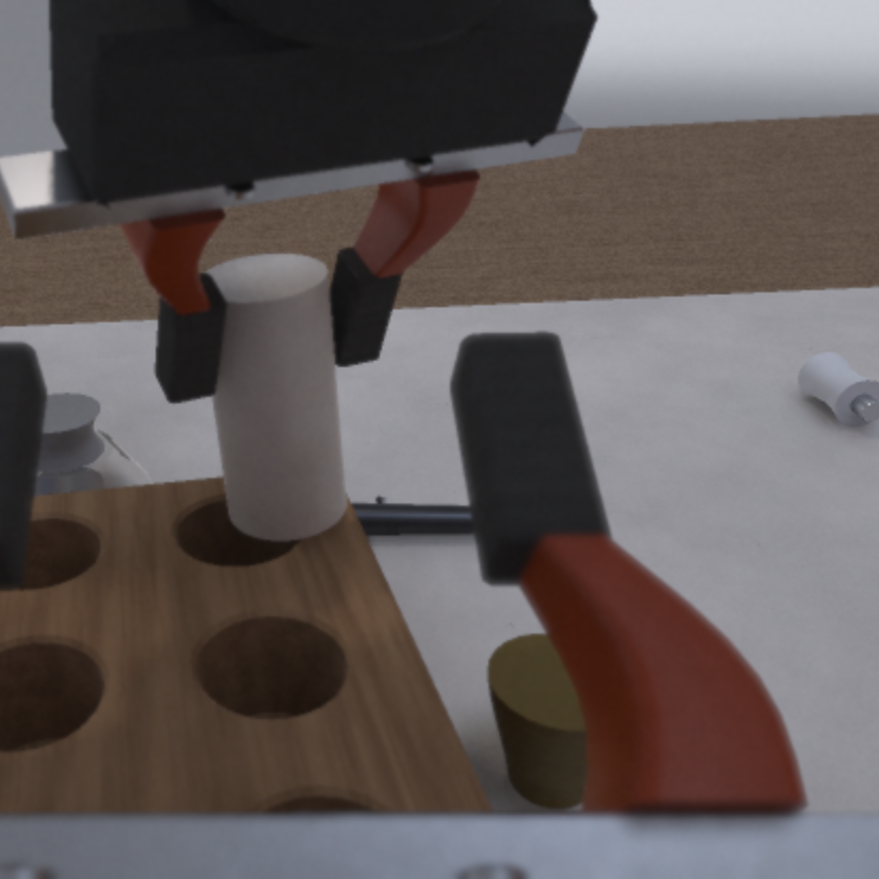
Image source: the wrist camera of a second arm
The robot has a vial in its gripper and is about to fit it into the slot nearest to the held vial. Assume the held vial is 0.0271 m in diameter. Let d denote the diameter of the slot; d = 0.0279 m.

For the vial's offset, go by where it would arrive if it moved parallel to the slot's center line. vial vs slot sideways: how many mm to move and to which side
12 mm, left
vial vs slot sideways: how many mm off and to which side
12 mm, right
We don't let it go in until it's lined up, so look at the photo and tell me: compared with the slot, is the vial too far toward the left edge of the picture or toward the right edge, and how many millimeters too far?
Toward the right edge, 12 mm
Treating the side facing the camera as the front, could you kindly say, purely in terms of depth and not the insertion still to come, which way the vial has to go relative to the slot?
Toward the front
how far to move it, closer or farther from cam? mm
closer, 5 mm
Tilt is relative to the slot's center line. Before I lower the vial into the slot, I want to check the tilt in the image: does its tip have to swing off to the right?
No
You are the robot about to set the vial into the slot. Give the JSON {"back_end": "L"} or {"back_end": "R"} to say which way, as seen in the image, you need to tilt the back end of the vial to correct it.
{"back_end": "R"}
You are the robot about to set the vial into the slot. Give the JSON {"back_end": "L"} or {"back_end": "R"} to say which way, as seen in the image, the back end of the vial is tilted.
{"back_end": "L"}
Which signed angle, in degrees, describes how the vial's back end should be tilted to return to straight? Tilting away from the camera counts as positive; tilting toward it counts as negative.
+1.6°
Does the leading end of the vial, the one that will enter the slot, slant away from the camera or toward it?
away
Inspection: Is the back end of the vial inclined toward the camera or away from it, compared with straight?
The back end is inclined 1.6° toward the camera.
